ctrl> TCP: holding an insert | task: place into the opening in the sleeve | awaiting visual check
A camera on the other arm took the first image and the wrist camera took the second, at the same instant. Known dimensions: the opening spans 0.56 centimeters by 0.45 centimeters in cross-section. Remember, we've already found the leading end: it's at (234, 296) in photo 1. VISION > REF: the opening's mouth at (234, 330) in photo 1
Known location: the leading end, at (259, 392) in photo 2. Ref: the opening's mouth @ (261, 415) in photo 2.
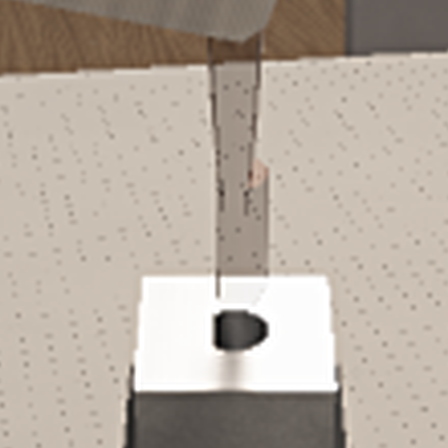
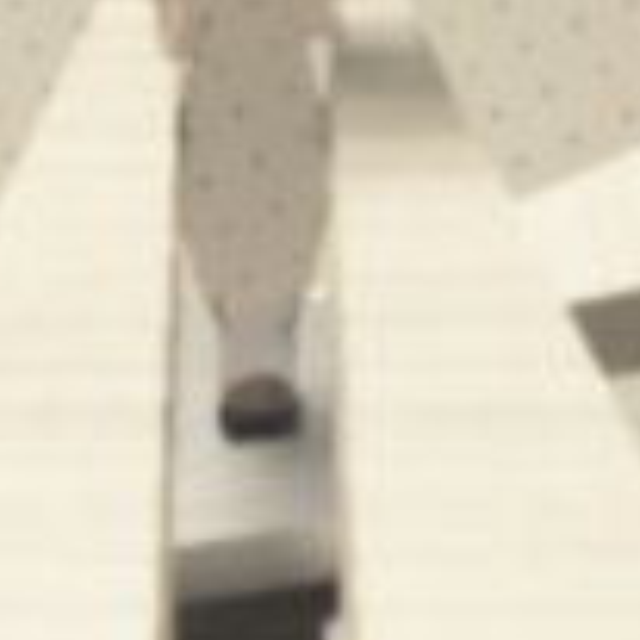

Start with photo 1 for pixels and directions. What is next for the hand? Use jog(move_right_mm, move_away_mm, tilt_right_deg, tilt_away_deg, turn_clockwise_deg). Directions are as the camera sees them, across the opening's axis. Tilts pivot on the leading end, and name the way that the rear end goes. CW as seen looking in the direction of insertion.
jog(0.0, 0.0, 0, 0, 0)
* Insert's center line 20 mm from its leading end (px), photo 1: (234, 55)
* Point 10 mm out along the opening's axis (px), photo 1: (234, 218)
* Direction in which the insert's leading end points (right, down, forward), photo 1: [0.00, 0.84, 0.54]
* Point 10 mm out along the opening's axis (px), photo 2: (258, 339)
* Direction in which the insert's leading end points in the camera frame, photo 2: [0.02, 0.67, 0.74]
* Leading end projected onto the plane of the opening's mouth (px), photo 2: (260, 415)
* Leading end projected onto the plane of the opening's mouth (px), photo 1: (234, 329)
